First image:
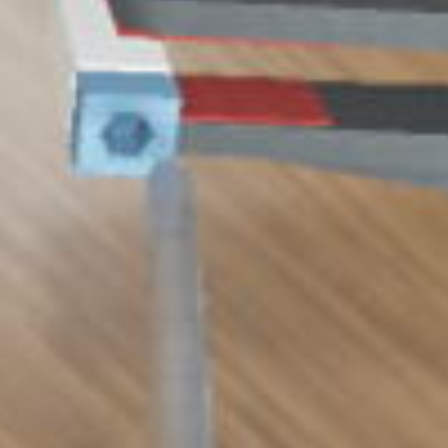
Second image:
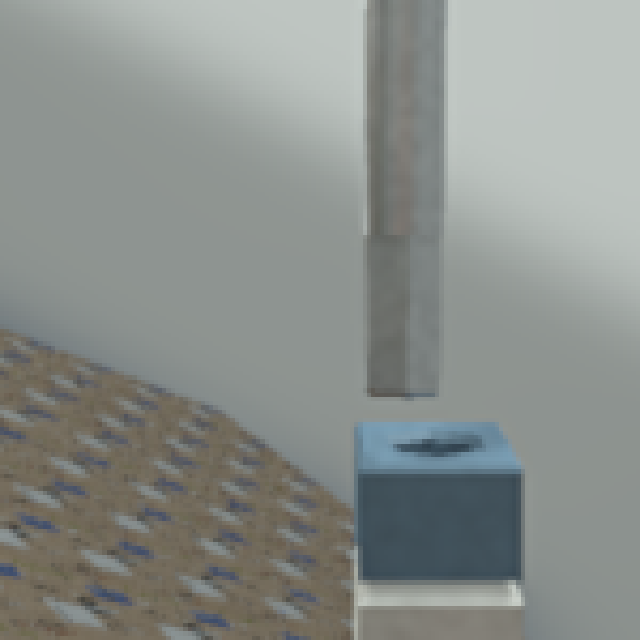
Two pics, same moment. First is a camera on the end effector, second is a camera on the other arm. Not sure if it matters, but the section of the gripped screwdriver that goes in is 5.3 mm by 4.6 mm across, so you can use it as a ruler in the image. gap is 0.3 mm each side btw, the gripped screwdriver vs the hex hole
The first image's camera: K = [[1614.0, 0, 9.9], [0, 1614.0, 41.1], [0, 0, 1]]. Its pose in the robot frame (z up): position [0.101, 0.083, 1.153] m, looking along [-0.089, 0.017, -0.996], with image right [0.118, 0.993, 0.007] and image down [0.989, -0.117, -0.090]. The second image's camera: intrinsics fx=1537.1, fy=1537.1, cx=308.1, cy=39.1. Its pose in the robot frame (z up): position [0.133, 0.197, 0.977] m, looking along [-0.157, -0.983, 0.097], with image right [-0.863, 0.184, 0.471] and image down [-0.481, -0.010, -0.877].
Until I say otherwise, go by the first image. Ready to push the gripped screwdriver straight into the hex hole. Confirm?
Not yet. Tilt the gripped screwdriver's rear end 7 degrees right and 4 degrees away from the camera, pivoting on its tip. Twist it 6 degrees clockwise, as seen from its rear end. Move the gripped screwdriver 0.0033 m left and 0.0040 m toward the camera. Then guide it straight in.

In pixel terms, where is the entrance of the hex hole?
(127, 138)

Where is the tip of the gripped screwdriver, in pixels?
(169, 175)

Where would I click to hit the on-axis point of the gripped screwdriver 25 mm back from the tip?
(174, 286)

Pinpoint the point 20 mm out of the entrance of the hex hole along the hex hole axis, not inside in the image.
(152, 225)

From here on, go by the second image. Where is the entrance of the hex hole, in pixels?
(433, 441)

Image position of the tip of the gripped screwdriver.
(400, 395)

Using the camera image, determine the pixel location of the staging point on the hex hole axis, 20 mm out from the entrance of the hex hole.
(433, 139)

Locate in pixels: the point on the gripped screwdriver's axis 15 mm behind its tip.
(404, 158)

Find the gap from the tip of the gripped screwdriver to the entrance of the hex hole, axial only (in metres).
0.0041 m

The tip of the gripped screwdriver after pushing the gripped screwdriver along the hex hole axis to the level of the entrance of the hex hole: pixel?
(400, 459)

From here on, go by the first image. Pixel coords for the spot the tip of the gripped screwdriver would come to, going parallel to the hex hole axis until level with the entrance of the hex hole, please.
(164, 159)
